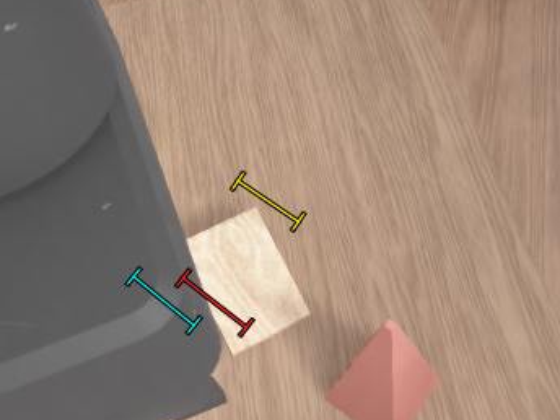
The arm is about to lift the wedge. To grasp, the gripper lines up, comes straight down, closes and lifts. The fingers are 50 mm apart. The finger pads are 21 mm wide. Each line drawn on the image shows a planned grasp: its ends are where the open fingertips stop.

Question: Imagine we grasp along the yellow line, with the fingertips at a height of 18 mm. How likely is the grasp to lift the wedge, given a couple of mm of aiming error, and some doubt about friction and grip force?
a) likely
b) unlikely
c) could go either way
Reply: b
